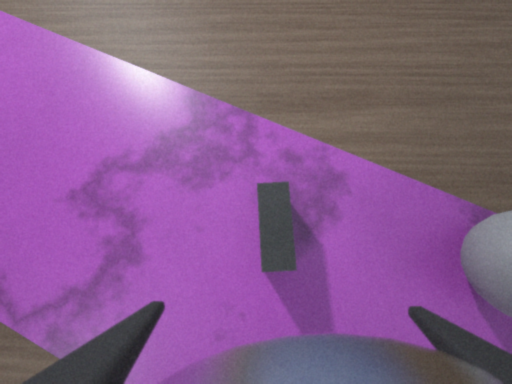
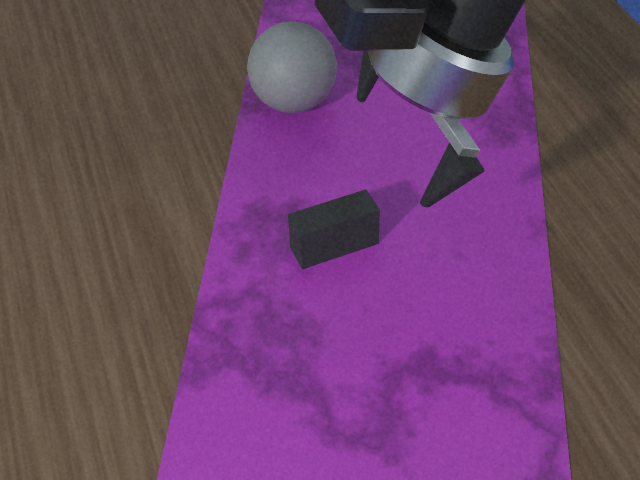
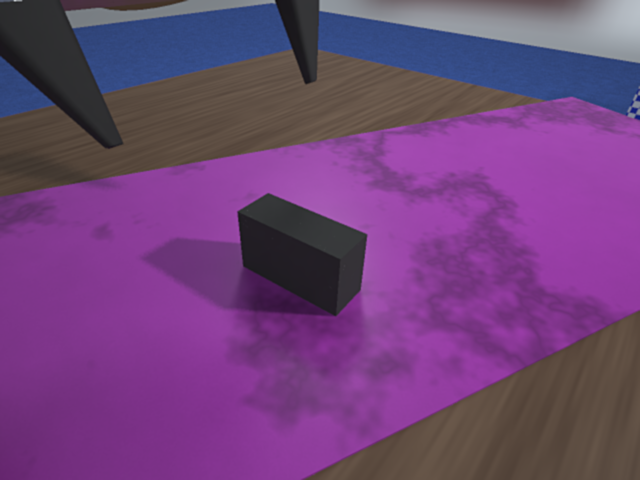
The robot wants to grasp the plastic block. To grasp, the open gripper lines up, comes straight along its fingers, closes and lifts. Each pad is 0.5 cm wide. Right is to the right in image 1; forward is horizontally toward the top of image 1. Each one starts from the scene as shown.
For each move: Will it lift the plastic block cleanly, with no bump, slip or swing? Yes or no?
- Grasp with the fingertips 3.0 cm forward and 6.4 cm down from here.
Yes
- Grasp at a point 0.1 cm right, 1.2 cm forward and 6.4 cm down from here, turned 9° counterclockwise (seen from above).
Yes
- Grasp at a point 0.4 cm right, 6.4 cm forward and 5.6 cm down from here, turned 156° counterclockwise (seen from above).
No
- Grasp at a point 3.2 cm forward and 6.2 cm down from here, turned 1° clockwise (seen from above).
Yes
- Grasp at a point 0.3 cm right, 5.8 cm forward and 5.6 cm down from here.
Yes
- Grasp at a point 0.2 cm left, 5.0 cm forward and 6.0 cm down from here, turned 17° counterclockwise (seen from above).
Yes
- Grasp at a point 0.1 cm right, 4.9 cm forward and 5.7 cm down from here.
Yes
